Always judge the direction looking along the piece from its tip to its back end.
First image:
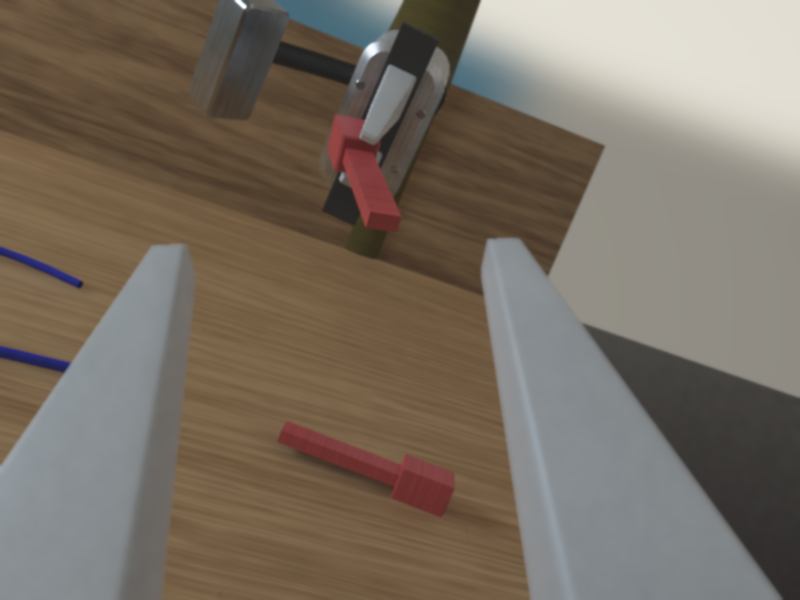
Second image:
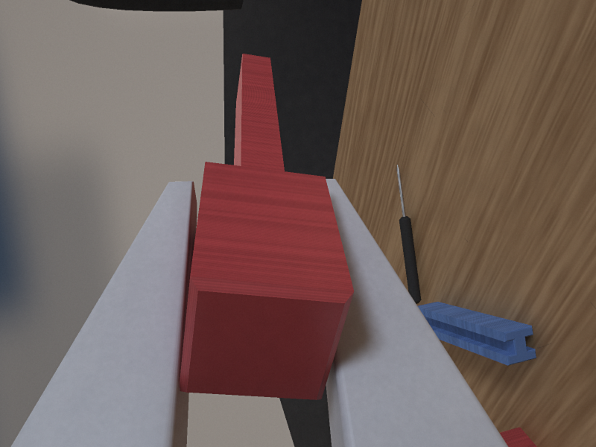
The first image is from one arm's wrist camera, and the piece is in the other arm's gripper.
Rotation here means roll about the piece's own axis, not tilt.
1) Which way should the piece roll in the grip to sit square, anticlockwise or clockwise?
clockwise
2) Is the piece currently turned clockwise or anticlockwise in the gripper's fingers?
anticlockwise
